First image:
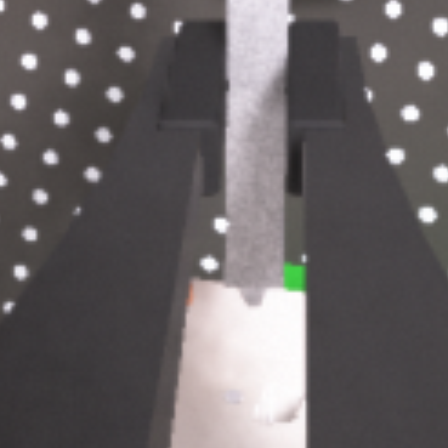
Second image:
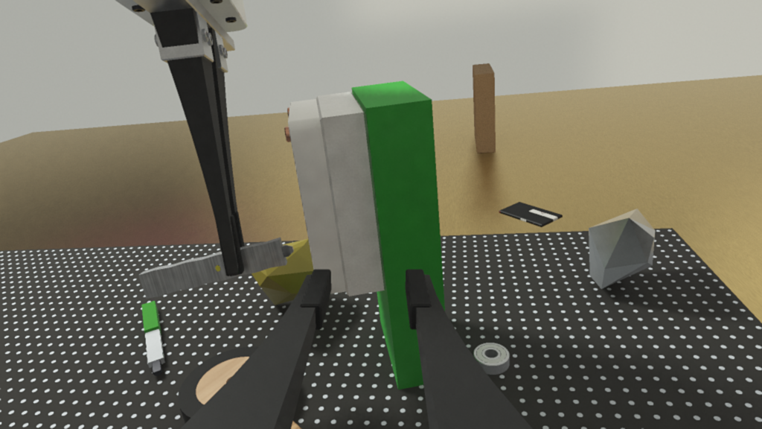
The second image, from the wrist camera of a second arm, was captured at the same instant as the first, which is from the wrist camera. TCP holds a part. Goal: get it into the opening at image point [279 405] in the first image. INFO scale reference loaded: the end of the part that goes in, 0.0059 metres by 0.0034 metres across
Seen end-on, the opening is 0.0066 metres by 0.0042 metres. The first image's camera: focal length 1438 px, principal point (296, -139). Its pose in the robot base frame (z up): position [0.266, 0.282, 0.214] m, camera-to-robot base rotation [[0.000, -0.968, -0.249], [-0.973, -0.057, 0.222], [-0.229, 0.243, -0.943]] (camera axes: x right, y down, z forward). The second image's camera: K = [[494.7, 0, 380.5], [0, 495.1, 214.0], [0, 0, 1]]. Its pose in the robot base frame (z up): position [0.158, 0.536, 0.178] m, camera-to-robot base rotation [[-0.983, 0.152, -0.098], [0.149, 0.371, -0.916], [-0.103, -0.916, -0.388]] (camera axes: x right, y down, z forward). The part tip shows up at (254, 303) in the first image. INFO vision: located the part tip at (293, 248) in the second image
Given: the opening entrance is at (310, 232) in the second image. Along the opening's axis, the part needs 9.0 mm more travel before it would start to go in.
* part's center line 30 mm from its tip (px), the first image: (258, 42)
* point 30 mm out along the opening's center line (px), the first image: (278, 152)
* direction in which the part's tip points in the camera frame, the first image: [-0.02, 0.99, 0.16]
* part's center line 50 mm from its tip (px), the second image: (188, 274)
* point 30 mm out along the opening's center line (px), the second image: (247, 242)
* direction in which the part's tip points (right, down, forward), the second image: [0.97, -0.24, 0.06]
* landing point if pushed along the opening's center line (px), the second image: (311, 245)
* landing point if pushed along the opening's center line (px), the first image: (254, 374)
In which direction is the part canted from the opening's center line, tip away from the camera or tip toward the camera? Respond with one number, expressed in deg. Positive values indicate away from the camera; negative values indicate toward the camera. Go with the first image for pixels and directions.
-5
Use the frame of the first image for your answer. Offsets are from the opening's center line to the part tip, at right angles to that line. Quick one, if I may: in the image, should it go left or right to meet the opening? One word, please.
right
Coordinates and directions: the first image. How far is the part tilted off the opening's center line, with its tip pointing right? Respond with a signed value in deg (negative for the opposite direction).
-1
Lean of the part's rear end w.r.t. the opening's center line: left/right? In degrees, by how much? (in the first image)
right, 1°
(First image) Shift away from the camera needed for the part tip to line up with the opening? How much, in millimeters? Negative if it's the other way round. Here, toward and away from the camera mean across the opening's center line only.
-5.8
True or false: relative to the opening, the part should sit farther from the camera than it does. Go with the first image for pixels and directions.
False
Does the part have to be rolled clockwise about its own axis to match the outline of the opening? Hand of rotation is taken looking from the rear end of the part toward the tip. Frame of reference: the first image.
yes
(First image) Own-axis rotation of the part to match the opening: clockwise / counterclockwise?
clockwise
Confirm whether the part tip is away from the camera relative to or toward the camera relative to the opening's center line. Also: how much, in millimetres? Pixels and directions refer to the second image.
toward, 1.7 mm
